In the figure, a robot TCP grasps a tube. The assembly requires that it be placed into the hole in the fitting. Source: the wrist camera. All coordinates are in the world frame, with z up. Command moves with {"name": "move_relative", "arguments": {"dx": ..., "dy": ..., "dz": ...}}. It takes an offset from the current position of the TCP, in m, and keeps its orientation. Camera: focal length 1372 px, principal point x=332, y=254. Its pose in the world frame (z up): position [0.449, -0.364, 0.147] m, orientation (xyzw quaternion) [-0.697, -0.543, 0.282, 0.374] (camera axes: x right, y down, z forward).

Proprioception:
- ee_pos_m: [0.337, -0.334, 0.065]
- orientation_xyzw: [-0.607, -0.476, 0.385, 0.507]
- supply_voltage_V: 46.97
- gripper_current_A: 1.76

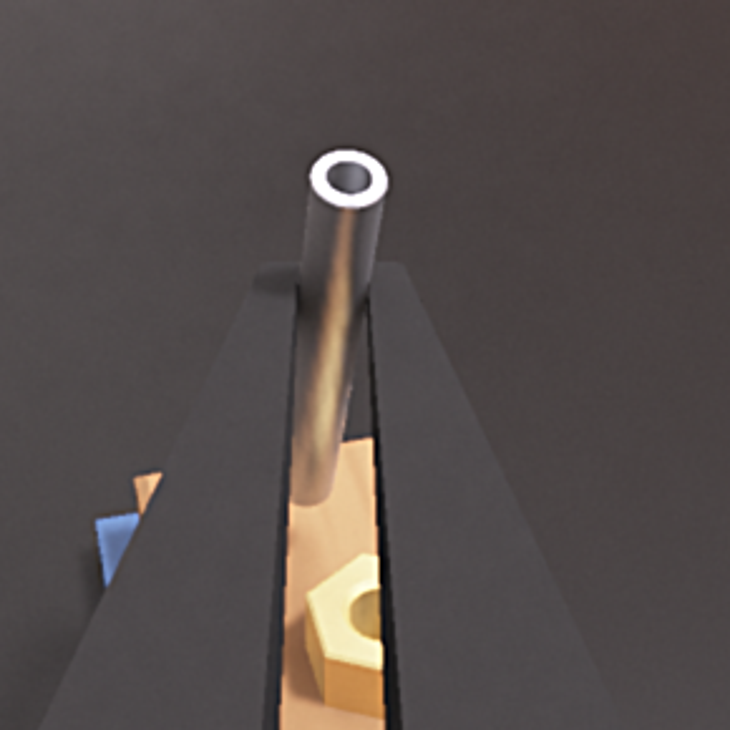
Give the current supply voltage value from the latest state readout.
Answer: 46.97 V
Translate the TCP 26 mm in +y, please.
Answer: {"name": "move_relative", "arguments": {"dx": 0.000, "dy": 0.026, "dz": 0.000}}
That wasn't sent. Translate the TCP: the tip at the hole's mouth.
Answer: {"name": "move_relative", "arguments": {"dx": 0.019, "dy": 0.004, "dz": -0.002}}
